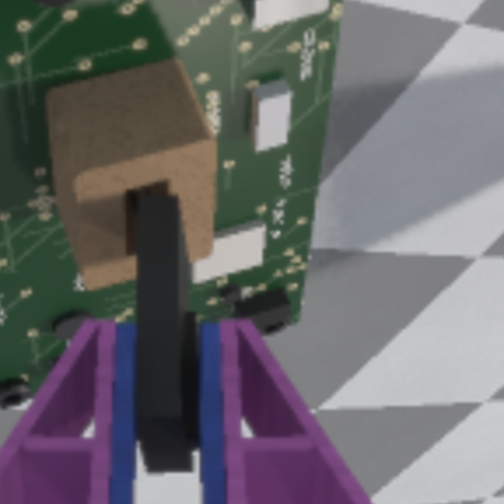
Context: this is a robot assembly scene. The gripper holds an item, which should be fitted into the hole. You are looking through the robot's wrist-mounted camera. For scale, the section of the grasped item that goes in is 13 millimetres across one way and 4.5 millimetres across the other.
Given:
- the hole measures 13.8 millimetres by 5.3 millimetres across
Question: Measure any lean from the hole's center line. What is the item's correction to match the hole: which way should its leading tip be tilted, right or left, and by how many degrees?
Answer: Left, 18 degrees

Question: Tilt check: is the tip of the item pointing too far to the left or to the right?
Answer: right

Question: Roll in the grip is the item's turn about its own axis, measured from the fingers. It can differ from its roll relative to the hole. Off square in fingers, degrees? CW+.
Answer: -5°

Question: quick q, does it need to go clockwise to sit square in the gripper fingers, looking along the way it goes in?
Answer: yes

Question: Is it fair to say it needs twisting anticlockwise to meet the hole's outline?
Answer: No

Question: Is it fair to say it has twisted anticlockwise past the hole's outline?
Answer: Yes

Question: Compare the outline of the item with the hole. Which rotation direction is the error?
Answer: Counterclockwise

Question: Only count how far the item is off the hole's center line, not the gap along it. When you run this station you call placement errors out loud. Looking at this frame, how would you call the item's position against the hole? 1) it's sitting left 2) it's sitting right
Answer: 2

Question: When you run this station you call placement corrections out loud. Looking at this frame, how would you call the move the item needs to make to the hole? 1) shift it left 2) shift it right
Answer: 1
